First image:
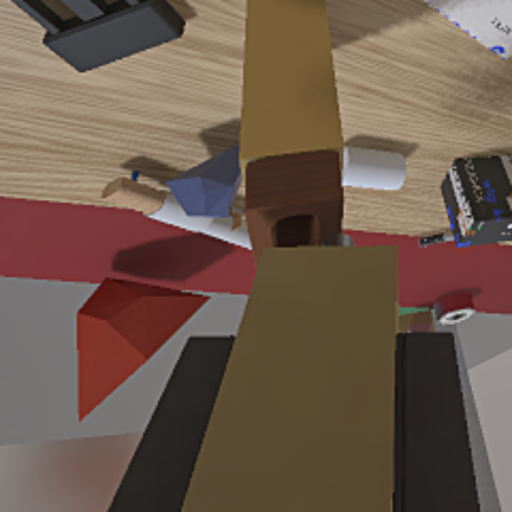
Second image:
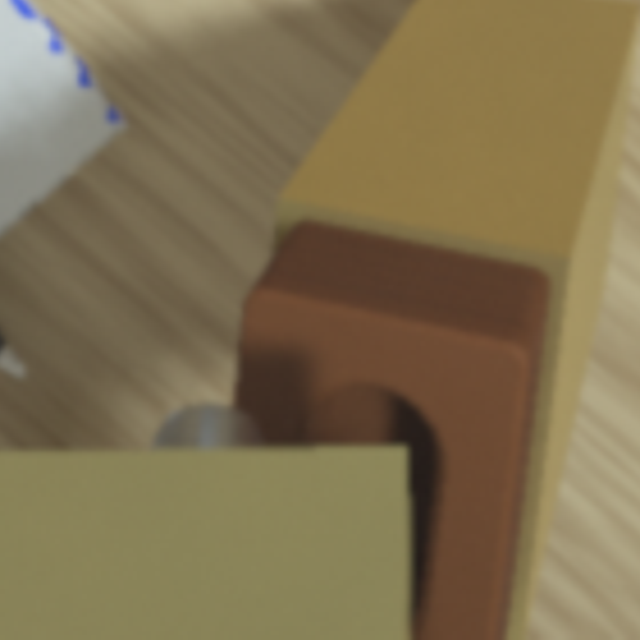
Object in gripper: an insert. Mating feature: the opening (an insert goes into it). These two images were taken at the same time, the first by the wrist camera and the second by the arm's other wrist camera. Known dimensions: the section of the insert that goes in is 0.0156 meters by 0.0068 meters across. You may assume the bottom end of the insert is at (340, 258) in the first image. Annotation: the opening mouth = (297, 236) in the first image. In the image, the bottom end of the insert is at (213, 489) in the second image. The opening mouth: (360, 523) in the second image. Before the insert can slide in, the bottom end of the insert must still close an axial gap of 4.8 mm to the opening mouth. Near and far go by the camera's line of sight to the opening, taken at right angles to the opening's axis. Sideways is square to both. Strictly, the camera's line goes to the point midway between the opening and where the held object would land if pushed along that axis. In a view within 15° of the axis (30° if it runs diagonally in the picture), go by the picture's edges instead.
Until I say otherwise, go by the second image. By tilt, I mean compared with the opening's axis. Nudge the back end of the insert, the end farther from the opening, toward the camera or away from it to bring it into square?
Toward the camera
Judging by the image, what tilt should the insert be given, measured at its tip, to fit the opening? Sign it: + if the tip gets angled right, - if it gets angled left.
18°
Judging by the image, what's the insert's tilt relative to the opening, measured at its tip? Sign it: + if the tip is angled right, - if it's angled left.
-18°
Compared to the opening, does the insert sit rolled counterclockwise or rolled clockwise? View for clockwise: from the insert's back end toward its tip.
counterclockwise
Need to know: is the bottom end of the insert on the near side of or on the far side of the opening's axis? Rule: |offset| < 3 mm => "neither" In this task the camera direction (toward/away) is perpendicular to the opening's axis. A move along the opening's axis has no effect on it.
neither
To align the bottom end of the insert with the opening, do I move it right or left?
right
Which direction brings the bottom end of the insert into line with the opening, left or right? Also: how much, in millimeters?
right, 9 mm
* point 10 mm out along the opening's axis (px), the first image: (299, 287)
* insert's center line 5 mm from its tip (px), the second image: (203, 564)
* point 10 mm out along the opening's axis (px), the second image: (316, 629)
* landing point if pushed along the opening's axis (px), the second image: (238, 446)
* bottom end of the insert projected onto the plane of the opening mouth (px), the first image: (338, 236)
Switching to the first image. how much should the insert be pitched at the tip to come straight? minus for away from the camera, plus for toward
+18°
